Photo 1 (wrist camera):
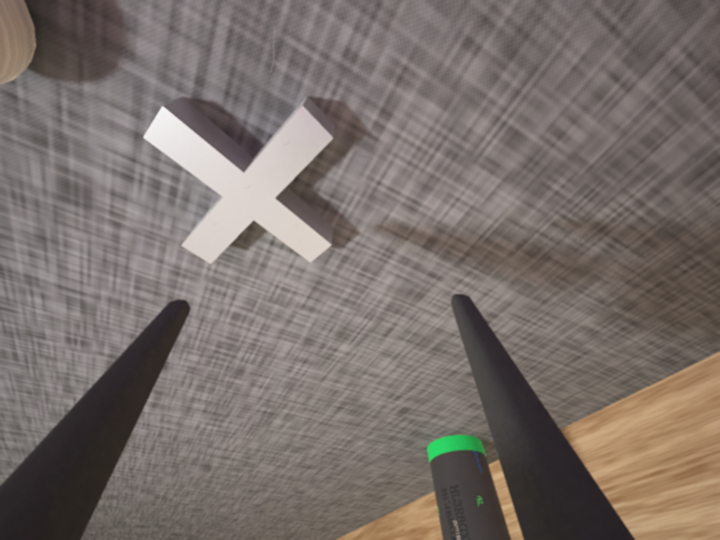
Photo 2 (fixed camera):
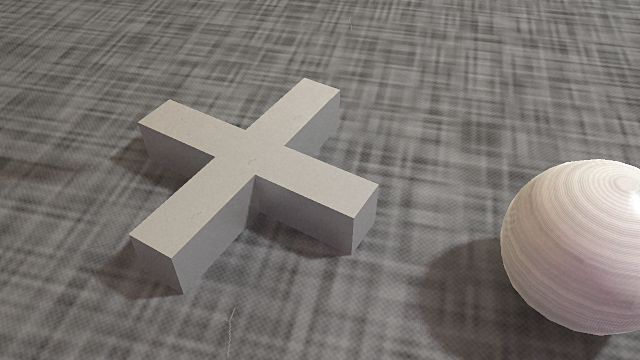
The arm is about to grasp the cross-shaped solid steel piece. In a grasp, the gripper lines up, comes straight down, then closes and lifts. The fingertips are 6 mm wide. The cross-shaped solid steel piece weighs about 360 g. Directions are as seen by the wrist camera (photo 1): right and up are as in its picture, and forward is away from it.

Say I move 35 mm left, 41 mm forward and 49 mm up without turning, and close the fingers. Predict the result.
It's held firmly, and lifts cleanly.
